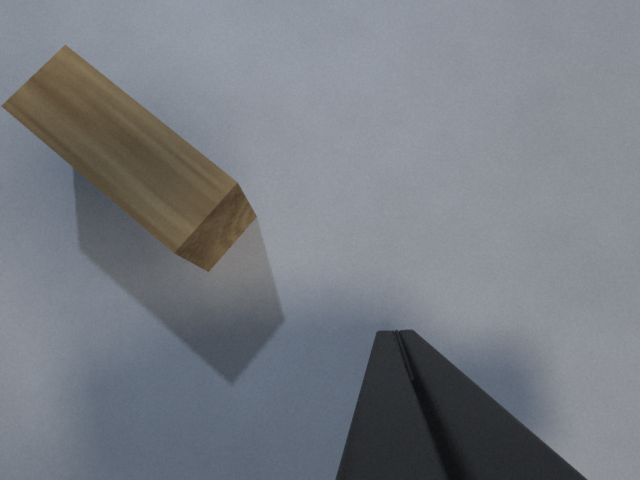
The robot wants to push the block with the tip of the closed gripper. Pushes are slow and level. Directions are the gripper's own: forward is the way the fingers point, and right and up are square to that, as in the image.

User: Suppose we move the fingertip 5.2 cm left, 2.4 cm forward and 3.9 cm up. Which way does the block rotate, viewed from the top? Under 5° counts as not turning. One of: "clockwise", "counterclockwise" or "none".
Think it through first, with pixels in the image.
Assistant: The push goes from (394, 340) to (209, 187).
In the image, it goes mostly left.
The center of mass is at (142, 167). Projected to the push's height, it's at (153, 176).
The push's line passes above the center of mass.
Pushing left, above the center of mass, turns it counterclockwise.
Answer: counterclockwise

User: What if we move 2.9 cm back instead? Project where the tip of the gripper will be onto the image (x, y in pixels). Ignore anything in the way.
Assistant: (417, 413)

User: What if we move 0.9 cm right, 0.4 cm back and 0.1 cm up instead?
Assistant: (430, 345)

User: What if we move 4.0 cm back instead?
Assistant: (429, 455)

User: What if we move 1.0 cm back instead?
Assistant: (400, 361)

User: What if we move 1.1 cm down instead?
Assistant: (393, 373)
